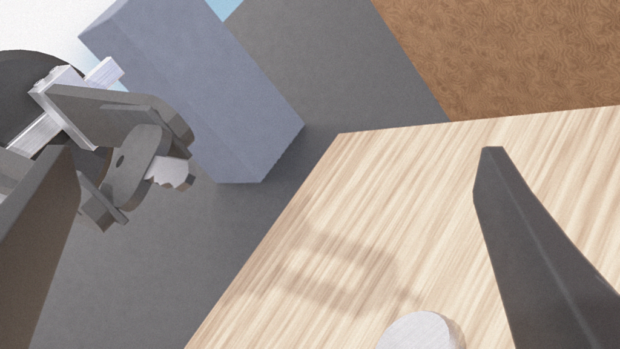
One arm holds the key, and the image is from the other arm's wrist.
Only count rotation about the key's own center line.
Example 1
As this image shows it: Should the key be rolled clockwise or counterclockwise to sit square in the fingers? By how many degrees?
19 degrees clockwise
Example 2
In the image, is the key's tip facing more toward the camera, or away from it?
Toward
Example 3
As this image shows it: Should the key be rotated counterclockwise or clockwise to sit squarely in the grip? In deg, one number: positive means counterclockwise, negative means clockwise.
-19
